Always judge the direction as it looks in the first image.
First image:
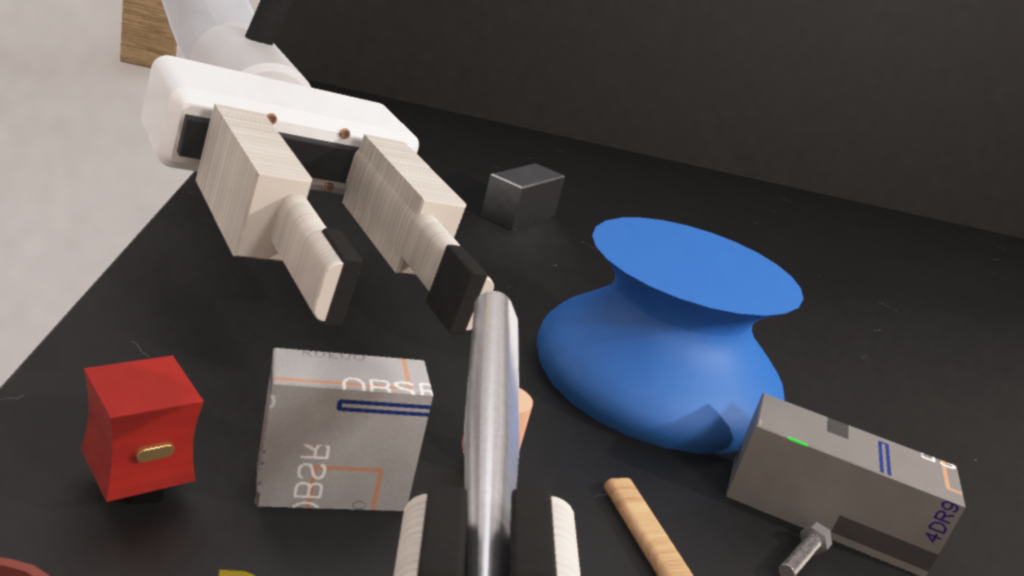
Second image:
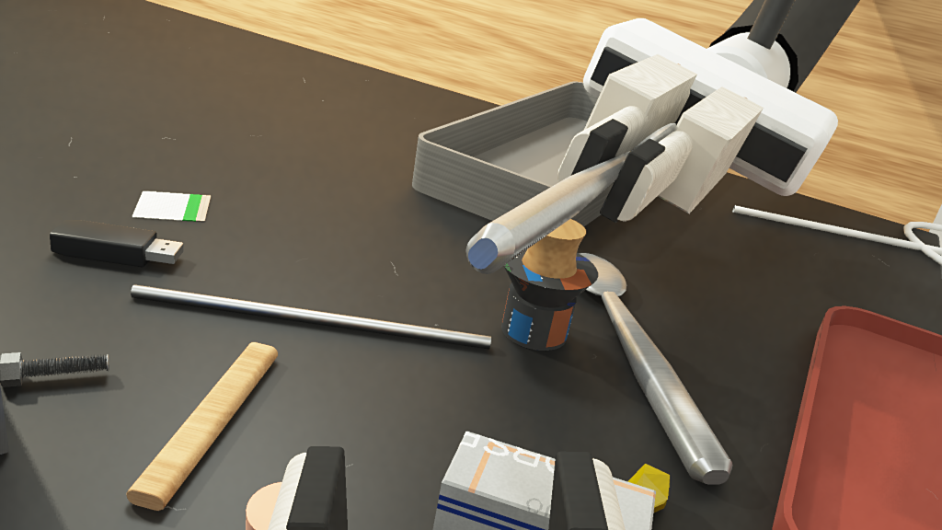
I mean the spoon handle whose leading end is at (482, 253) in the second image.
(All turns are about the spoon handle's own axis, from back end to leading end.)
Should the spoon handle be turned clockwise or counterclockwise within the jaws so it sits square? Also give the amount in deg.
20 degrees clockwise
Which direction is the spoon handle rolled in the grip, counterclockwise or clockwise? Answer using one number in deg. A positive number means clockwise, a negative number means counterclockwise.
-20
